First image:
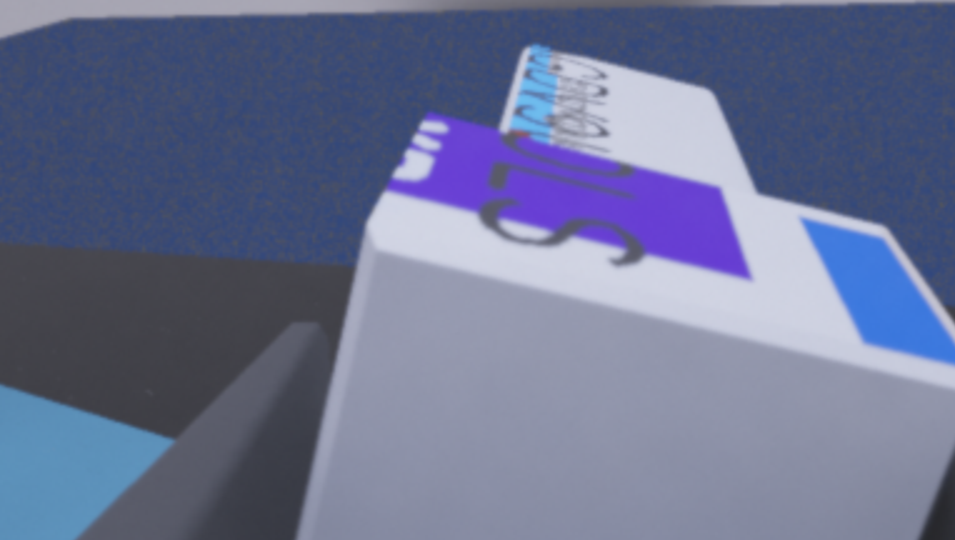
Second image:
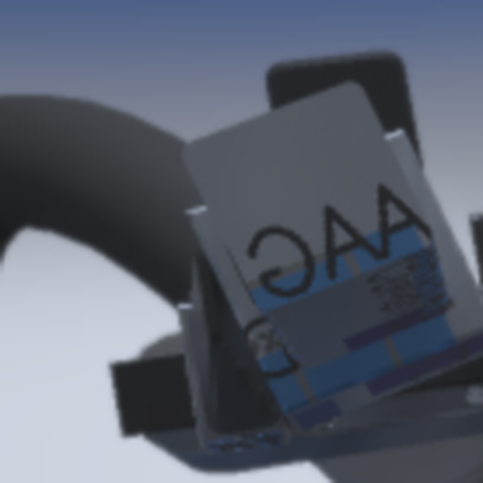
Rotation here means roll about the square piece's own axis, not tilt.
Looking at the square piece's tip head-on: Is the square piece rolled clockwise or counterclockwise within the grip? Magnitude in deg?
Counterclockwise, 15°
